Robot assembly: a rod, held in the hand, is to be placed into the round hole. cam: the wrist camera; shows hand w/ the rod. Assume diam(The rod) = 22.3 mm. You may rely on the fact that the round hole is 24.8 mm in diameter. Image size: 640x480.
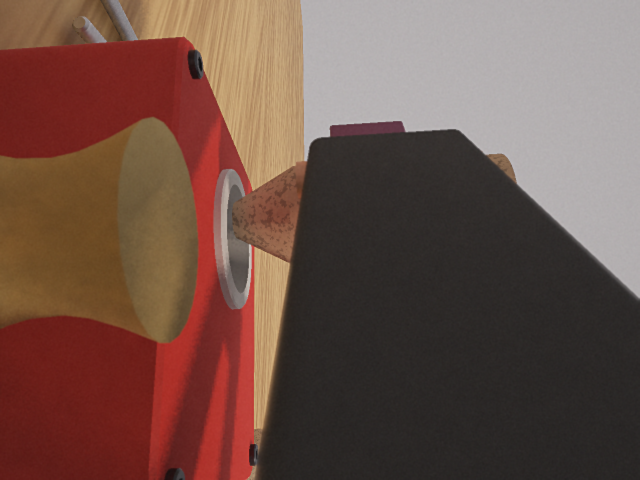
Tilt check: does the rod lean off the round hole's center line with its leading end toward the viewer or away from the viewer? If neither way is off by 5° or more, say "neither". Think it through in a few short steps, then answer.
If it were straight, the rod would be seen about 79° from end-on
It's seen about 78° from end-on
Its tail end leans 79 - 78 = 1° toward the viewer, so its leading end points away from the viewer
=> neither
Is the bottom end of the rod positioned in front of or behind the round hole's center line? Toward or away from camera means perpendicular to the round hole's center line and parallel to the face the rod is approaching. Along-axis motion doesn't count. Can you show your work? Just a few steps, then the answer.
Leading end at [236, 220], round hole at [239, 238]
Gap along the axis ≈ 0.2 mm
Pushed straight in, it lands at [235, 220]
Its miss has a component of 2.7 px toward the viewer
Scale that way ≈ 0.88 px/mm
Offset = 2.7 / 0.88 = 3.1 mm
=> in front
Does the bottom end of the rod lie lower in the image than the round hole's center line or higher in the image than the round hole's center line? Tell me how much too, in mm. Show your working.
Leading end at [236, 220], round hole at [239, 238]
Gap along the axis ≈ 0.2 mm
Pushed straight in, it lands at [235, 220]
Its miss has a component of 18.5 px toward the top of the picture
Scale that way ≈ 4.44 px/mm
Offset = 18.5 / 4.44 = 4.2 mm
=> higher, 4.2 mm
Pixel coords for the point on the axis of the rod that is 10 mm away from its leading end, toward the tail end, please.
[281, 217]
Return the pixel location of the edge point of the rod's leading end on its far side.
[240, 220]
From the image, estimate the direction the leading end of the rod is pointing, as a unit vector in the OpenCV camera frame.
[-1.00, 0.05, 0.05]
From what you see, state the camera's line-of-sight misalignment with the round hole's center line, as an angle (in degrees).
79°
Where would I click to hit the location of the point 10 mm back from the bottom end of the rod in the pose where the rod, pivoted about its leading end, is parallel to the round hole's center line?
[281, 217]
